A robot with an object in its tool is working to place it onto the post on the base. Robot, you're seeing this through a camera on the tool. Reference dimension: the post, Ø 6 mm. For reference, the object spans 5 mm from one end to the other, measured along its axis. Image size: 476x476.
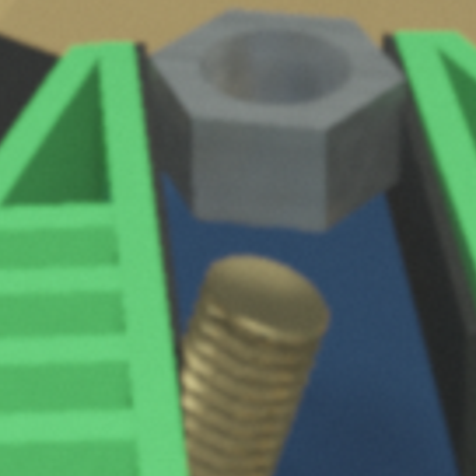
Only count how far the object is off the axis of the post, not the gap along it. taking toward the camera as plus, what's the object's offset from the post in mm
+1.9 mm
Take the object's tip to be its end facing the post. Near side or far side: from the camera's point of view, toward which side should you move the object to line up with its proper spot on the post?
Far side
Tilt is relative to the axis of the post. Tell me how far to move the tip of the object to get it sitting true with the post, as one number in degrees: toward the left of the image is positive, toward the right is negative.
17°
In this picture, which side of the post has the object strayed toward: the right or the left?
It has strayed toward the left.
